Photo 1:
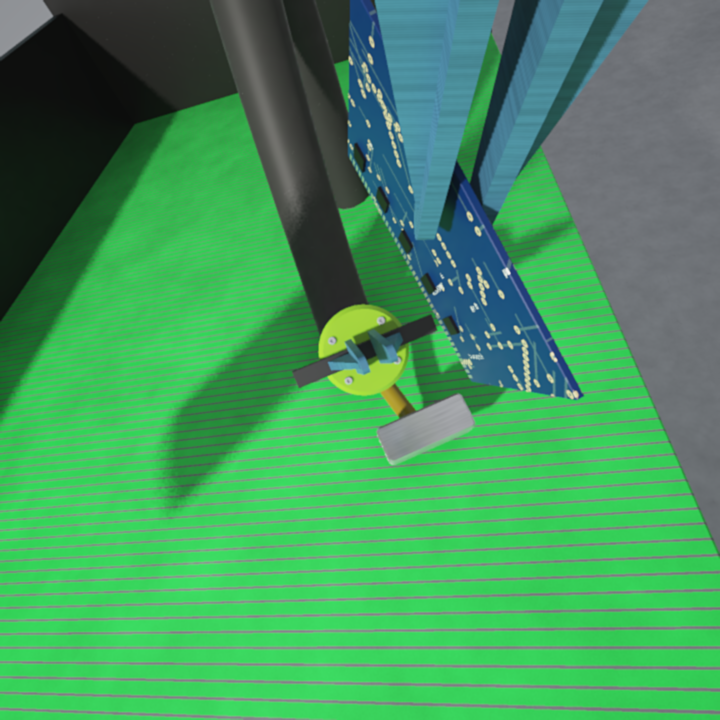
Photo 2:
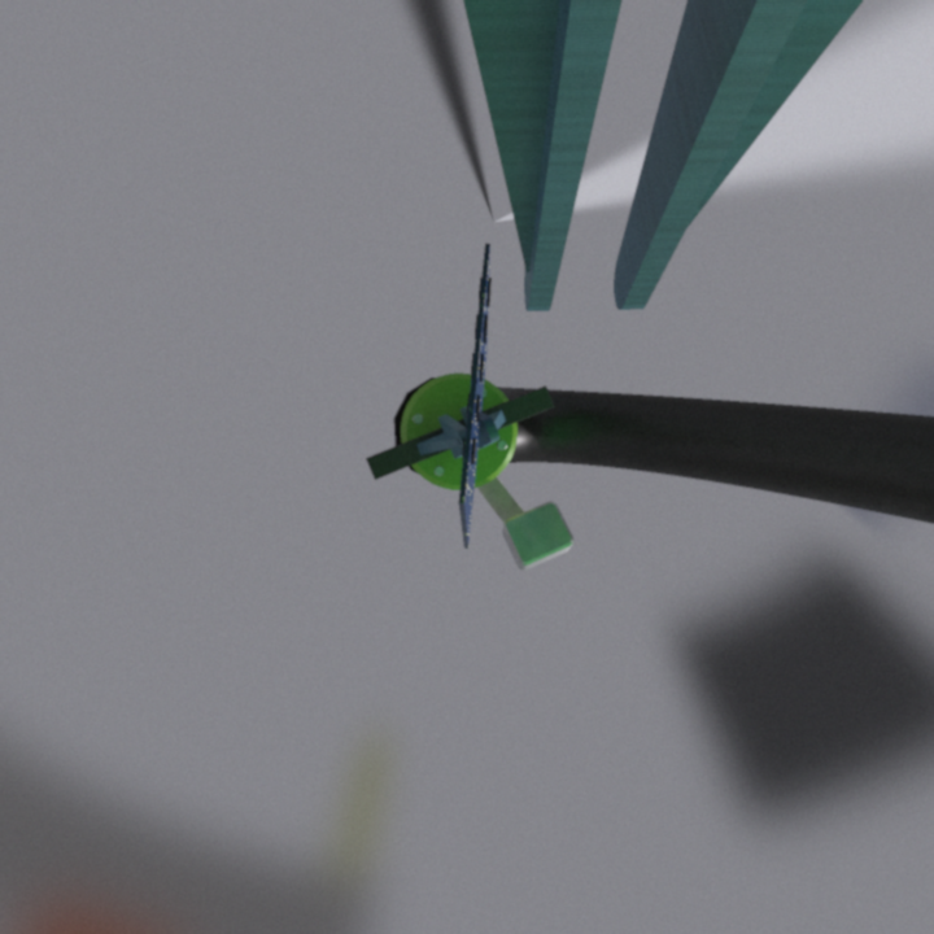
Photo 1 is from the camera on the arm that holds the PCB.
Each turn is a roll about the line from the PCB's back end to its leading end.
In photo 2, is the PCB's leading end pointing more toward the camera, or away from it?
toward
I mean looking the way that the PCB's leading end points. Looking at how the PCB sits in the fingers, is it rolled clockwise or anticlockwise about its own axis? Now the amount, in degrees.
anticlockwise, 28 degrees
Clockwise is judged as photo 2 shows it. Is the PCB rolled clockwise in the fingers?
yes
